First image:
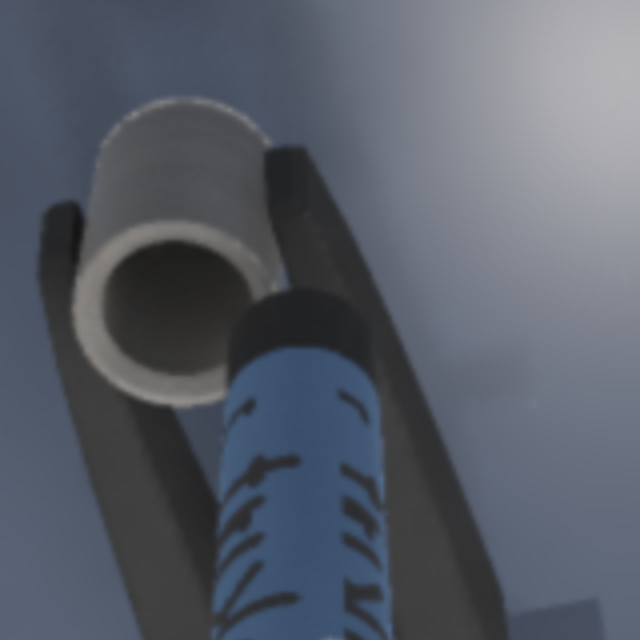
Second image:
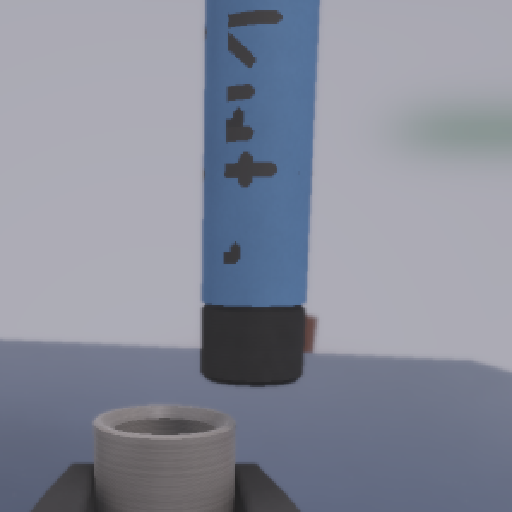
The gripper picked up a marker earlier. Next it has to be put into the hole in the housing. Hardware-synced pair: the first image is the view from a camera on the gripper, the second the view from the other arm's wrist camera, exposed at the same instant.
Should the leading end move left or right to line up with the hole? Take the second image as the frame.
Left
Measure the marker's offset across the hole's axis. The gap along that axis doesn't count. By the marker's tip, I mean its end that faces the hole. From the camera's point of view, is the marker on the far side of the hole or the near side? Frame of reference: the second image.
The near side
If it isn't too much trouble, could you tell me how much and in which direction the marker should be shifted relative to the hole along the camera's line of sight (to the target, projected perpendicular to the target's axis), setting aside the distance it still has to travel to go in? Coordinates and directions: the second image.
2 mm away from the camera
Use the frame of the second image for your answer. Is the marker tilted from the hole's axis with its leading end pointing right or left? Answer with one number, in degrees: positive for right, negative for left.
0
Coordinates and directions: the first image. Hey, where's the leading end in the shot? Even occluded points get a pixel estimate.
(301, 349)
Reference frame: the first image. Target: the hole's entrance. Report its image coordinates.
(177, 319)
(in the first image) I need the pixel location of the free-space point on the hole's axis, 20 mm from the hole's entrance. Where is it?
(168, 415)
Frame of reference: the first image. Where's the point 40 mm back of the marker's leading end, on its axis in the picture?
(301, 569)
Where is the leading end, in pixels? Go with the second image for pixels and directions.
(251, 378)
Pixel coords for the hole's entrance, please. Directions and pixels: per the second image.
(164, 419)
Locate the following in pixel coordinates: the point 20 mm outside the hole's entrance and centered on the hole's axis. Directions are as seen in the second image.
(164, 306)
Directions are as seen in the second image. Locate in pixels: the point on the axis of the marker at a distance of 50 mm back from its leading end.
(260, 65)
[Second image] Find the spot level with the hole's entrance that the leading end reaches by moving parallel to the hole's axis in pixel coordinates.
(249, 423)
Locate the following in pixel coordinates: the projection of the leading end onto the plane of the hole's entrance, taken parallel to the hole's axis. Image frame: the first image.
(301, 313)
